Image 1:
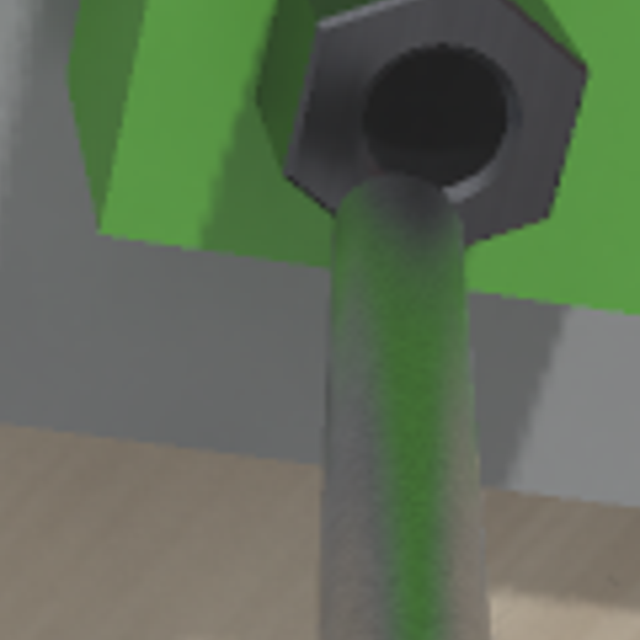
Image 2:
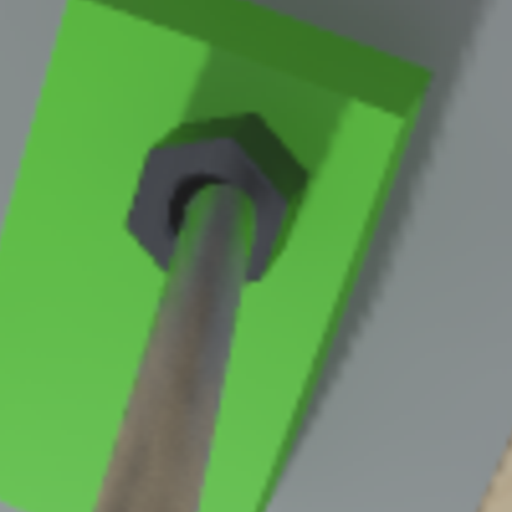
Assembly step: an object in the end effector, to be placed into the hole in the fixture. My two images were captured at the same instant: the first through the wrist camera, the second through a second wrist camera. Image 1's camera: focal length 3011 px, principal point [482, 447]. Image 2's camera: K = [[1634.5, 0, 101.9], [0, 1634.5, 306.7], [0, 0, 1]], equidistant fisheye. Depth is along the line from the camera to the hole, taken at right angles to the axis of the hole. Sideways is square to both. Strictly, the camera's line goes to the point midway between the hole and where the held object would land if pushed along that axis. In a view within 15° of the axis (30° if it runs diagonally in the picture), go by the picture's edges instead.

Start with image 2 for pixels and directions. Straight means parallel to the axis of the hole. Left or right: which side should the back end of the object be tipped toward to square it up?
Left
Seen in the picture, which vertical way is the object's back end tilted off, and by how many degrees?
Down, 4°
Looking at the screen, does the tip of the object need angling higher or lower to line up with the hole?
Lower
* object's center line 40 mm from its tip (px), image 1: [402, 555]
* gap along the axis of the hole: 8.4 mm
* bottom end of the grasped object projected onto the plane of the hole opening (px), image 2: [240, 195]
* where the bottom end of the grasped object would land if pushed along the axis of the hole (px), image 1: [372, 177]
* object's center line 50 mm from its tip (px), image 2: [160, 456]
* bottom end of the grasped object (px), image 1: [397, 235]
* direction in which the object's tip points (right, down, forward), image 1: [-0.03, -0.41, 0.91]
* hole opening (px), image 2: [204, 216]
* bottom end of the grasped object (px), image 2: [221, 217]
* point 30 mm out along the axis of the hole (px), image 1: [550, 348]
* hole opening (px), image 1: [437, 125]
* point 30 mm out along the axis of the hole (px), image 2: [119, 308]
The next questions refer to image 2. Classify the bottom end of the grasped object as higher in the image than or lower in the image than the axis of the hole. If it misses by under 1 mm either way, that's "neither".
higher
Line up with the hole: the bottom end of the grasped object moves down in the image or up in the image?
down
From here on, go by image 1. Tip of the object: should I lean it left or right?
Left.
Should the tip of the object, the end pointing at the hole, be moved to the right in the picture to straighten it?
No
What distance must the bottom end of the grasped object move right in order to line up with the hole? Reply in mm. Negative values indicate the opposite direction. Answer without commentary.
4.7
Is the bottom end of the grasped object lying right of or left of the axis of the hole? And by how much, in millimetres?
left, 4.7 mm
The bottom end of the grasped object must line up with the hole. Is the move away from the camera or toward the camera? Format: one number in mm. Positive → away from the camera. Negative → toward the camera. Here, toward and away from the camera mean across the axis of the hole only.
-1.2
